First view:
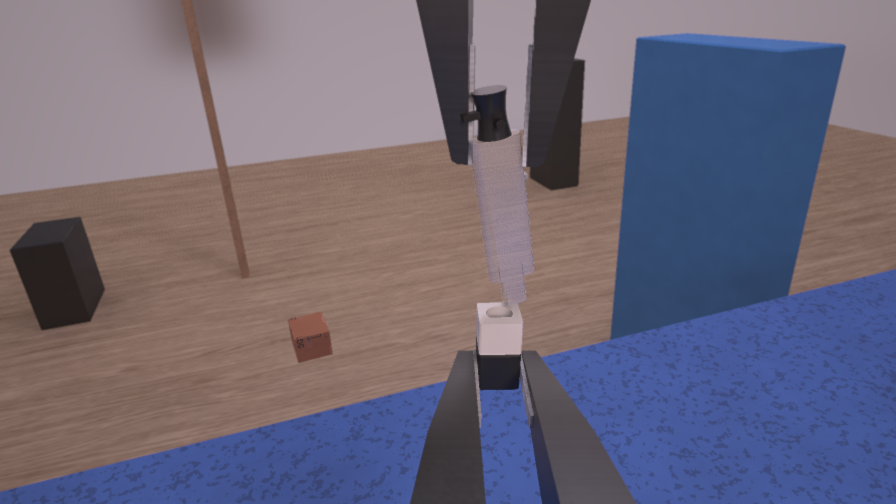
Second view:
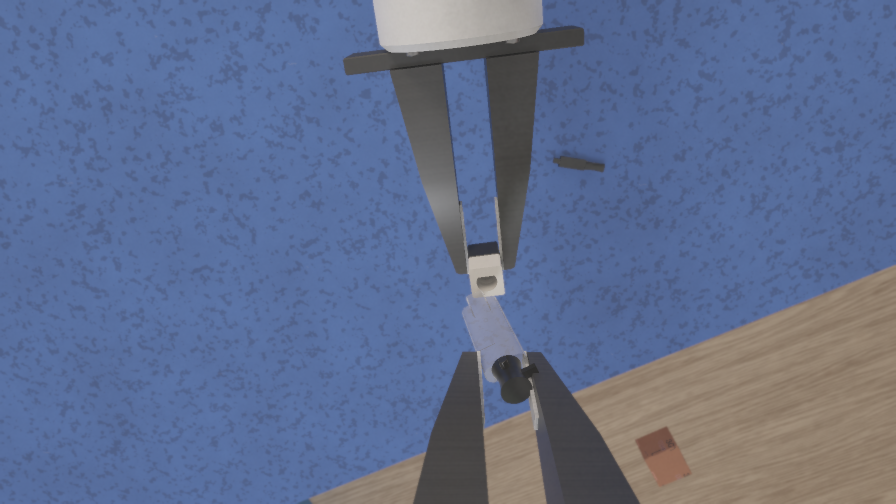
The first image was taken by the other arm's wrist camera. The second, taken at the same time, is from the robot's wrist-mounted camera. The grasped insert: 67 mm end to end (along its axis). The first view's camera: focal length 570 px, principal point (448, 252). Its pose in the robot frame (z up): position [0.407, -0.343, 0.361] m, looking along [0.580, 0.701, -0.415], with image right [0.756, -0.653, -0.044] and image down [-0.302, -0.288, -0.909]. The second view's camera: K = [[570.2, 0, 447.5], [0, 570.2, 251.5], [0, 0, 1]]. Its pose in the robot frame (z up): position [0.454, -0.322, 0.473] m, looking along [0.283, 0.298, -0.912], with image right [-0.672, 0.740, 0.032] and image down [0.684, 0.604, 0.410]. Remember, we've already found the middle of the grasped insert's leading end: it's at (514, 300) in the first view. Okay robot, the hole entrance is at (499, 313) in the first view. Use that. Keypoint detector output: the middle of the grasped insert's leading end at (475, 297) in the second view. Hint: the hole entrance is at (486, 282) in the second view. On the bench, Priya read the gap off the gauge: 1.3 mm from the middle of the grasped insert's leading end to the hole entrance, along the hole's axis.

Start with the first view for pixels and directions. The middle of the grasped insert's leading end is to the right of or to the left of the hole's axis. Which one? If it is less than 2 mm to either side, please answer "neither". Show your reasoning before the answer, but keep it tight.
Leading end at (514, 300), hole at (499, 313)
Gap along the axis ≈ 1.3 mm
Pushed straight in, it lands at (514, 304)
Its miss has a component of 14.6 px to the right
Scale that way ≈ 3.17 px/mm
Offset = 14.6 / 3.17 = 4.6 mm
Answer: right
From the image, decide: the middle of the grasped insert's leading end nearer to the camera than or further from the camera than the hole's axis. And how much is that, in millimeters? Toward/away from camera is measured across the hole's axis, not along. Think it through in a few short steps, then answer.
The first view: leading end at (514, 300), hole at (499, 313)
The second view: leading end at (475, 297), hole at (486, 282)
Let g be the gap along the axis, d the offset away from the first view's camera, and s the offset to the right in the first view
s ≈ 4.6 mm
In the first view it looks 4.2 mm out along the axis: 0.87 g + 0.5 d - 0.01 s = 4.2
In the second view it looks 5.6 mm out along the axis: 0.47 g + 0.87 d - 0.11 s = 5.6
Solving: g = 1.2 mm, d = 6.4 mm
Answer: further, 6.4 mm
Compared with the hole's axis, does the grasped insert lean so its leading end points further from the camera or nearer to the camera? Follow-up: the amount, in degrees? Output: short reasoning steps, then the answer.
If it were straight, the grasped insert would be seen about 61° from end-on
It's seen about 56° from end-on
Its back end leans 61 - 56 = 5° nearer to the camera, so its leading end points further from the camera
Answer: further, 5°
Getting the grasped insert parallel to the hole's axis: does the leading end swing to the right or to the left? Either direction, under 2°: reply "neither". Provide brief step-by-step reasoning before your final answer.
Leading end at (514, 300)
50 mm back along its center line: (496, 152)
If it were straight, that would be at (522, 146)
The difference has a component of 26.1 px to the left
At about 3.56 px/mm, that's 26.1 / 3.56 = 7.3 mm
Its back end leans asin(7.3 / 50) = 8° that way, so its leading end points to the right
Answer: left
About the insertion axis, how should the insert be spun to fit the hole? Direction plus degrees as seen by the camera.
CW 16°
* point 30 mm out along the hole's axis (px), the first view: (503, 223)
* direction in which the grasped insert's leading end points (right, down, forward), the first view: [0.16, 0.87, 0.47]
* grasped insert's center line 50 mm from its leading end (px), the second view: (503, 360)
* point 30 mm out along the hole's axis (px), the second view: (491, 321)
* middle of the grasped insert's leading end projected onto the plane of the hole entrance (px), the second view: (475, 295)
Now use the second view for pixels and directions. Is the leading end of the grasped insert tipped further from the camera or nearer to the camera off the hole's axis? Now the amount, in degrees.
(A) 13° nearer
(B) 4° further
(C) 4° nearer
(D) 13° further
B
